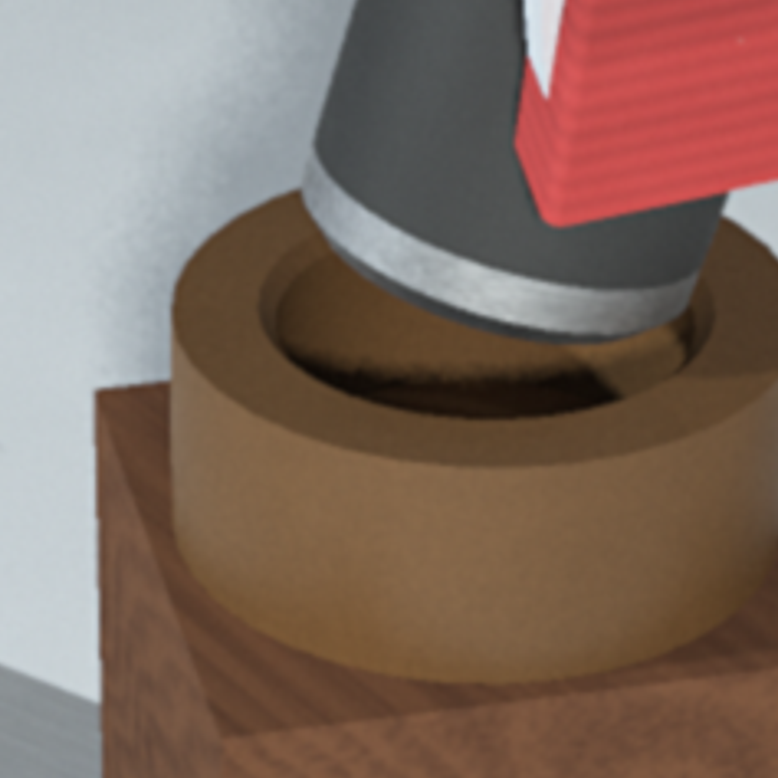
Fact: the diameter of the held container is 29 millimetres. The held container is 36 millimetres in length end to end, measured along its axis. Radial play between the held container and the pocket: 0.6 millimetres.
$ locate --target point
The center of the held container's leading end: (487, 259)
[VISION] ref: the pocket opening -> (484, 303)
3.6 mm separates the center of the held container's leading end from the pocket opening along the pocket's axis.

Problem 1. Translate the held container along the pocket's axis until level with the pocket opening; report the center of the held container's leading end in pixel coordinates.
(484, 303)
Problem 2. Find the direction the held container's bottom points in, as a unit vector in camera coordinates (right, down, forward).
[-0.22, 0.78, 0.58]
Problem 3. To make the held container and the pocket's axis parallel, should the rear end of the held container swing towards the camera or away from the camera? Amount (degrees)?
towards, 5°
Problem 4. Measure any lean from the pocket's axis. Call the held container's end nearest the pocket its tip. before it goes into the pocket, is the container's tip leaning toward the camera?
yes
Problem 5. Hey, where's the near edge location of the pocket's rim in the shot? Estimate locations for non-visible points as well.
(479, 410)
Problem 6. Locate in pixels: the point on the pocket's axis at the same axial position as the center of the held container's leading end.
(487, 259)
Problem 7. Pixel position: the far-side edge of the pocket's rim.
(490, 206)
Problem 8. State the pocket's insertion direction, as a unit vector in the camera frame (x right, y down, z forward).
[0.04, 0.77, 0.64]
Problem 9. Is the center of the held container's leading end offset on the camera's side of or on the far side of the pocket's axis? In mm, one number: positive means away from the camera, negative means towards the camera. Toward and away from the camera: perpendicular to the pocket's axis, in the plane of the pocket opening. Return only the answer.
0.0
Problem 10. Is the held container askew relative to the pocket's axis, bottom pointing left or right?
left
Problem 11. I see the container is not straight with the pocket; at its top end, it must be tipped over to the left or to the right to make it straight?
It must be tipped to the left.
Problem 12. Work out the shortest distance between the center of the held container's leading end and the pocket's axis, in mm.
0.0 mm
